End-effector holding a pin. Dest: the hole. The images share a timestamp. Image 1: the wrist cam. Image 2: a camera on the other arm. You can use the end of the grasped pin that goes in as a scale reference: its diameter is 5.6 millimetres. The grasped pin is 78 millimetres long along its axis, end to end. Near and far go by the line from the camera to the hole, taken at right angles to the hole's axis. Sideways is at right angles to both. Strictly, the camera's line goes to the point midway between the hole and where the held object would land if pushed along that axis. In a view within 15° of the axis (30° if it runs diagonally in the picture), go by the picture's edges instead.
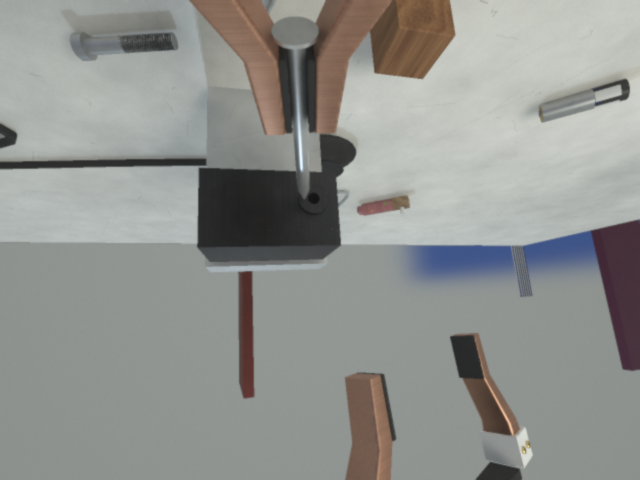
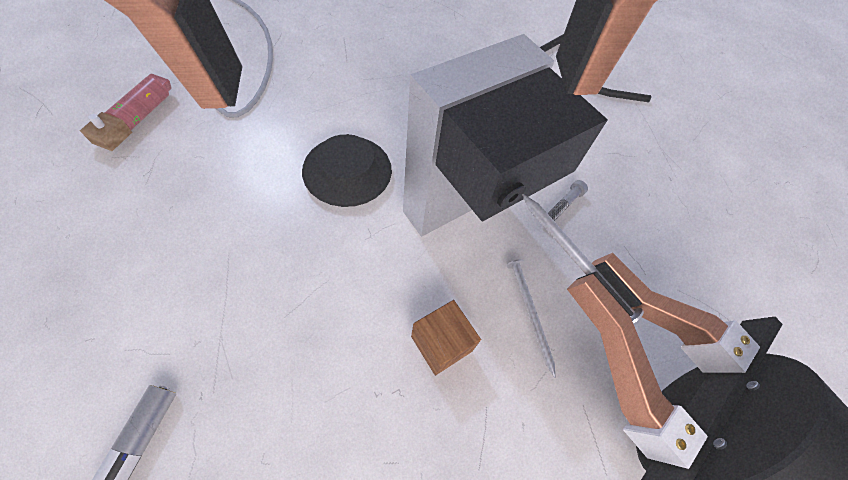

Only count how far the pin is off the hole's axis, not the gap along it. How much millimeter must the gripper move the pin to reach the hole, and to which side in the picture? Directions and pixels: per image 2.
4.3 mm to the left

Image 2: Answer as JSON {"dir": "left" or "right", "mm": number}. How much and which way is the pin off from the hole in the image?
{"dir": "right", "mm": 4.3}

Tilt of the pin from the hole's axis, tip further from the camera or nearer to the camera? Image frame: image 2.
nearer
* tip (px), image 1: [304, 198]
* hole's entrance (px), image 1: [313, 198]
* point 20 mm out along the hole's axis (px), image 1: [322, 181]
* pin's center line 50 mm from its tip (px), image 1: [299, 115]
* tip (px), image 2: [522, 194]
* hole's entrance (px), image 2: [513, 198]
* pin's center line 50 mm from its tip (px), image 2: [592, 273]
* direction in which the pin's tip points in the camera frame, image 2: [-0.65, -0.76, 0.08]
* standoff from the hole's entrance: 0.8 mm
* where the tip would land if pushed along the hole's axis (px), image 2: [521, 193]
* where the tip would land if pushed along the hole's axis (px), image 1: [303, 199]

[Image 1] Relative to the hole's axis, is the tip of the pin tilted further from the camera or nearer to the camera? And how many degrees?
nearer, 8°

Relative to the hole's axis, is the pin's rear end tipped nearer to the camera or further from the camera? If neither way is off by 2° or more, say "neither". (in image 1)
further

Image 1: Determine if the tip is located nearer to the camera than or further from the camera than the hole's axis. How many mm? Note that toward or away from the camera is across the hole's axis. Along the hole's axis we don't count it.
nearer, 2.8 mm

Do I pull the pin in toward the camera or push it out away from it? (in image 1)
Push it out away from the camera, 2.8 mm.
